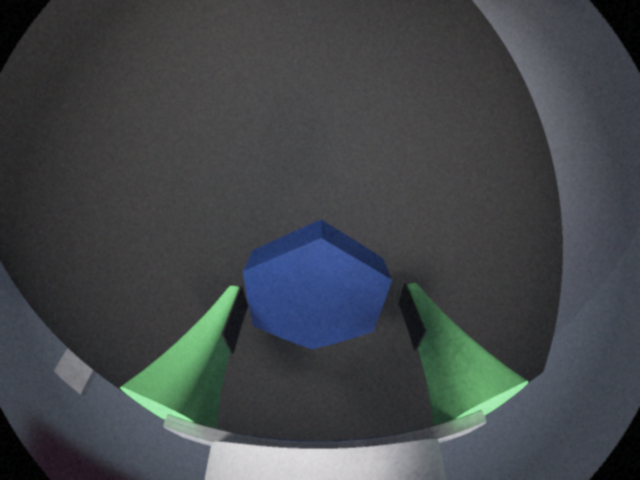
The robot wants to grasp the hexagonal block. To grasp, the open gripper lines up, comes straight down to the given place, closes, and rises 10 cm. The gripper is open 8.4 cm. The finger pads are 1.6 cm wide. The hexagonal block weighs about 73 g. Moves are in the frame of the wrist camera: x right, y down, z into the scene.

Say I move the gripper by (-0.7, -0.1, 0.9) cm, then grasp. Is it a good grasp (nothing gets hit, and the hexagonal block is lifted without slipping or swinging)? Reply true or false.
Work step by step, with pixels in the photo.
Open fingertips: (239, 290) and (384, 289)
Their height above the table: 0.6 cm
Way in: clear.
The fingers overlap it by 1.3 cm from their tips.
Width at the pads: 7.2 cm
Once gripped, the pads press on it about 5° from head-on.
Weight: about 73 g
Center of mass: (315, 295), 0.1 cm horizontally from the middle of where it's gripped
The pads can hold that.
Answer: true

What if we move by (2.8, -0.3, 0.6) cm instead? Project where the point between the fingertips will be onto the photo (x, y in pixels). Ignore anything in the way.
(374, 287)
